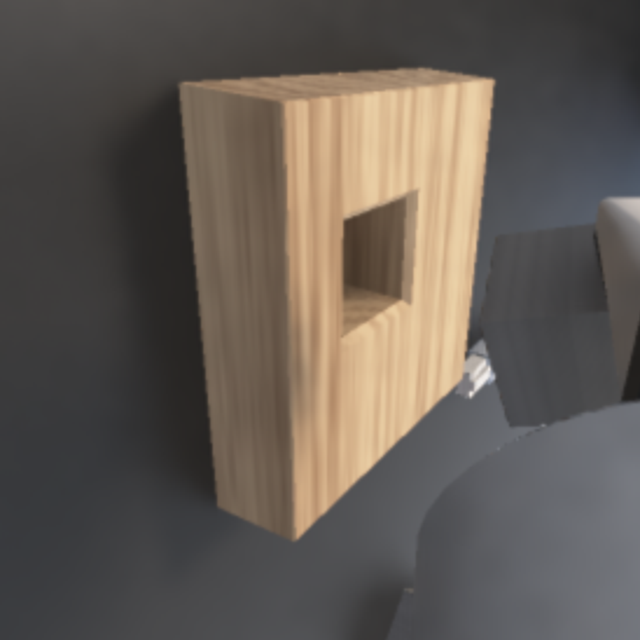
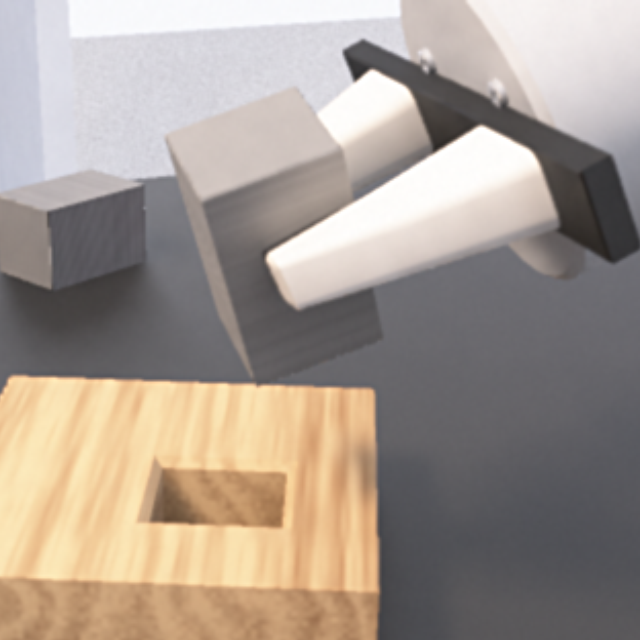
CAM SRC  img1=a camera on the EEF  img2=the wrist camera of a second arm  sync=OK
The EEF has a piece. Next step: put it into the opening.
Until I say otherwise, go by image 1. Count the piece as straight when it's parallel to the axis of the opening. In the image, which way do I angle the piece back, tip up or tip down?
Tip up
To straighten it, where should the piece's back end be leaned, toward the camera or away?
It should be leaned toward the camera.
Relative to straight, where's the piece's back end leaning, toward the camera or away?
It's leaning away from the camera.
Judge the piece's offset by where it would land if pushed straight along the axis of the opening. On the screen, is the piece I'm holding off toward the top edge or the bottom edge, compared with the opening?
bottom
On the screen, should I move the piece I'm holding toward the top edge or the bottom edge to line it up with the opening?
top
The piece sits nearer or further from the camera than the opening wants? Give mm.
Nearer, 14.5 mm.
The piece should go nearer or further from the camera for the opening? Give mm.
Further, 14.5 mm.
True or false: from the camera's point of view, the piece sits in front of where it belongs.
True
